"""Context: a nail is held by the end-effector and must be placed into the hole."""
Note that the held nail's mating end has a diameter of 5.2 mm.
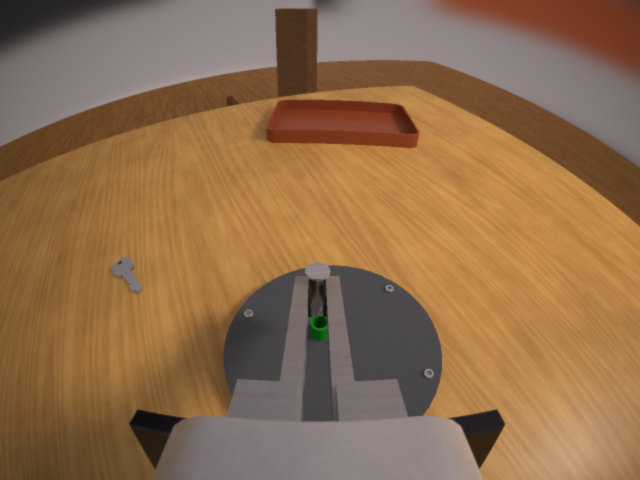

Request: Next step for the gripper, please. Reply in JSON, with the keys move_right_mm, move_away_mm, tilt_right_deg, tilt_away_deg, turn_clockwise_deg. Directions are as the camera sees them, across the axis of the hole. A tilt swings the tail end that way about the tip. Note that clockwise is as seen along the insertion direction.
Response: {"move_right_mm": 1.8, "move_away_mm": 2.9, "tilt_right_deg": 0, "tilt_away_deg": -6, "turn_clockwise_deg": 0}
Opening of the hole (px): (319, 322)
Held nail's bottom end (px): (316, 317)
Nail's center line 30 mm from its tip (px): (317, 275)
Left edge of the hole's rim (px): (312, 321)
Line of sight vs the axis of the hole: 33°
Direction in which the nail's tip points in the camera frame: [-0.02, 0.81, 0.59]
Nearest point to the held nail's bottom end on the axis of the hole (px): (320, 313)
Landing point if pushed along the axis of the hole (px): (316, 326)
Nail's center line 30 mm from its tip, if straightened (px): (316, 280)
